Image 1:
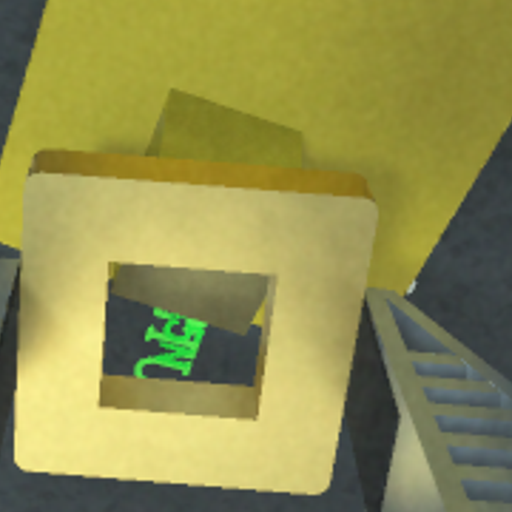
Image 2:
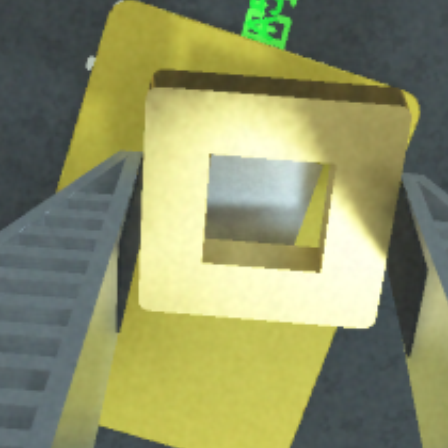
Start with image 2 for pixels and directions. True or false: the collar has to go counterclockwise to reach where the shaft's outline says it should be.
False.
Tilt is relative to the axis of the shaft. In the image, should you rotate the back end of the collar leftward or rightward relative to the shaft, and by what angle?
Rightward, 4.1°
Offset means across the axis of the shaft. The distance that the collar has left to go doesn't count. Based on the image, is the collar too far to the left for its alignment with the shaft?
No
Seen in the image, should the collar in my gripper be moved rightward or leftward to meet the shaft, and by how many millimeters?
Leftward, 1.9 mm
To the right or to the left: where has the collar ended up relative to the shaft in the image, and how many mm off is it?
To the right, 1.9 mm
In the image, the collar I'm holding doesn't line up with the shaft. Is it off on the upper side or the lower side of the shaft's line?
upper
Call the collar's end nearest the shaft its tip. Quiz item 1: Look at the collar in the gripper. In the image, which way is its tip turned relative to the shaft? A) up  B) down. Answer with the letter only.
A
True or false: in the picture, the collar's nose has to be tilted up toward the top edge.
False
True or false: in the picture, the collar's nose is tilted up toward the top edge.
True
